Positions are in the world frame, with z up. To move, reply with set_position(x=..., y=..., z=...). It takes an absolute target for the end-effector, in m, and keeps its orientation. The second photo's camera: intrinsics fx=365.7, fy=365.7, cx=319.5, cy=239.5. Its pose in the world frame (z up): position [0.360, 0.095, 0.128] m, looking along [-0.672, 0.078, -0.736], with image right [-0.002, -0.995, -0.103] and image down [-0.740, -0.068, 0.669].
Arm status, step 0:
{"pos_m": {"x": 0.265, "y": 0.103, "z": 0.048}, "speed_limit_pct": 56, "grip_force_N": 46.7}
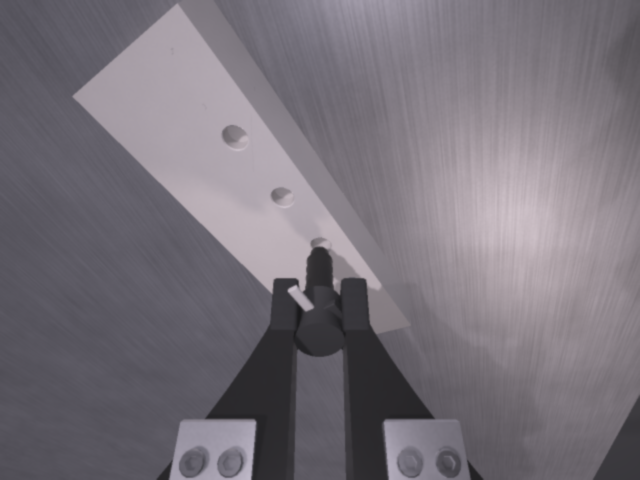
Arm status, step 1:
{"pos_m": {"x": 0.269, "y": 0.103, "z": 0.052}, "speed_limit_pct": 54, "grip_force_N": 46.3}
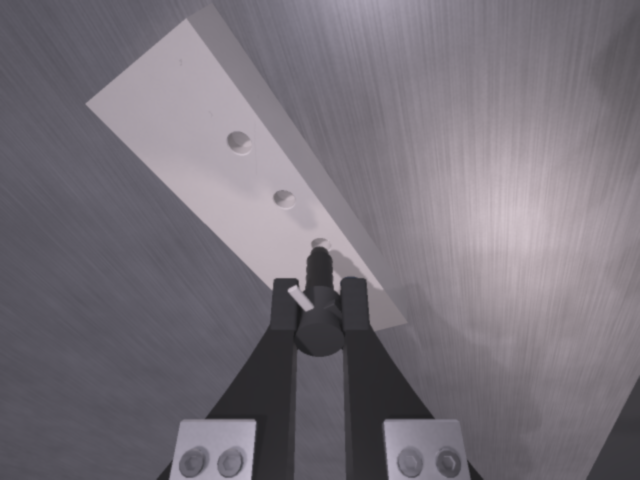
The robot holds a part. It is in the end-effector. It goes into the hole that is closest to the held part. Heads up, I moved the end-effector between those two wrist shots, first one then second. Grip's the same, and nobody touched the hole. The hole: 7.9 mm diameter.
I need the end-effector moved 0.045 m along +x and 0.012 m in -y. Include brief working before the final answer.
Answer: Now at {"x": 0.269, "y": 0.103, "z": 0.052}
Move by {"x": 0.045, "y": -0.012, "z": 0.000}
x: 0.269 + 0.045 = 0.314
y: 0.103 - 0.012 = 0.091
z: 0.052 + 0.000 = 0.052
So: set_position(x=0.314, y=0.091, z=0.052)
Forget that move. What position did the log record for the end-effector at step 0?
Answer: {"x": 0.265, "y": 0.103, "z": 0.048}
